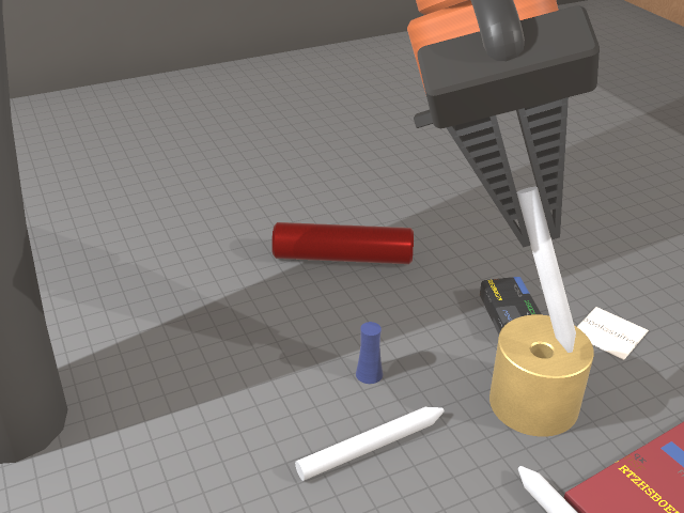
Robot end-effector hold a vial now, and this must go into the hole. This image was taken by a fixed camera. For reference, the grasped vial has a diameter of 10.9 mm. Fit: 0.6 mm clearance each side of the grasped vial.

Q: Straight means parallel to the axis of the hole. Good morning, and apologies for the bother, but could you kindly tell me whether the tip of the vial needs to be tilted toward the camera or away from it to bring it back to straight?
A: Away

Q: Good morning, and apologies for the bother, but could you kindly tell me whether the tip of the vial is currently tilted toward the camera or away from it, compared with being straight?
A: Toward

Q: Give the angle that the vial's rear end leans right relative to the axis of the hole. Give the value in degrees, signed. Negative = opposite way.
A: -25

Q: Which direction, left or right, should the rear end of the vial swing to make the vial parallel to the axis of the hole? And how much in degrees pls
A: 25 degrees right

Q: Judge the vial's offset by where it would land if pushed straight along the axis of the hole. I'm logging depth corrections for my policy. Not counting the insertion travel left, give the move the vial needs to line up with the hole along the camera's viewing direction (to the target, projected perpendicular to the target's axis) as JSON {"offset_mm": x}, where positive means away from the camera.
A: {"offset_mm": 4.5}

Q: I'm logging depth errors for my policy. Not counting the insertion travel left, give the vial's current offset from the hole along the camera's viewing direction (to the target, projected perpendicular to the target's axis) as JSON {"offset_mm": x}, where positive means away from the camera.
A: {"offset_mm": -4.5}

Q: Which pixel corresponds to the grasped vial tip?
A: (570, 351)

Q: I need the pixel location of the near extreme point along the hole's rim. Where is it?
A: (540, 357)

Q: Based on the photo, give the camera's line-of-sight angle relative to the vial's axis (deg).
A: 67

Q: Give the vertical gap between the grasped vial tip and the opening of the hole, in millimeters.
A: 7.2

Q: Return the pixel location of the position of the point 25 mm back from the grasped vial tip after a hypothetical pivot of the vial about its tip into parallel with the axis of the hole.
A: (578, 316)

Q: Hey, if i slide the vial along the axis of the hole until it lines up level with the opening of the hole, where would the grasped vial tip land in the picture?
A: (567, 361)

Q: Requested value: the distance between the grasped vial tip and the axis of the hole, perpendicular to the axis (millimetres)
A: 15.1

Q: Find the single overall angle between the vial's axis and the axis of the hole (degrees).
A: 29
